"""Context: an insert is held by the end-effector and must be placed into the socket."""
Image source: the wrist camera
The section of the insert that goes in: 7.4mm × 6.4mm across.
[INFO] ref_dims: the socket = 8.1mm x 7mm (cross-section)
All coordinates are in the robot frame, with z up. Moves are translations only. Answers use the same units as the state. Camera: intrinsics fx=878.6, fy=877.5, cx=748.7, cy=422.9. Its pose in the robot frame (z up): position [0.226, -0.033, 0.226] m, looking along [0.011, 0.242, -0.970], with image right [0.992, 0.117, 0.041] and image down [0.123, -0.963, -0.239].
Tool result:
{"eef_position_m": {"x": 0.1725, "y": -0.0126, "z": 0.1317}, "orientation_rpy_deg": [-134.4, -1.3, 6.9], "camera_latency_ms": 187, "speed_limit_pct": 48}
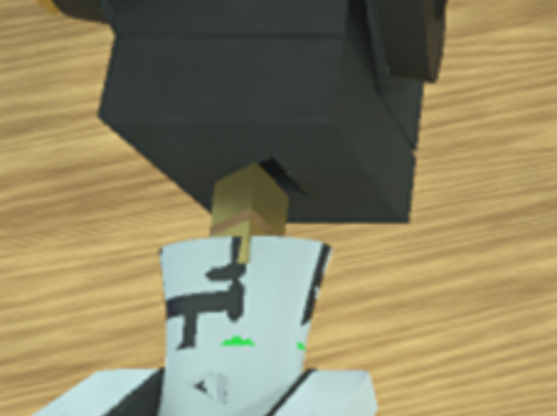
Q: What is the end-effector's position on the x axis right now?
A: 0.1725
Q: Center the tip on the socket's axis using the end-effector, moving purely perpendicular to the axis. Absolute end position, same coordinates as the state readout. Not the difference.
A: {"x": 0.1741, "y": -0.0124, "z": 0.1315}
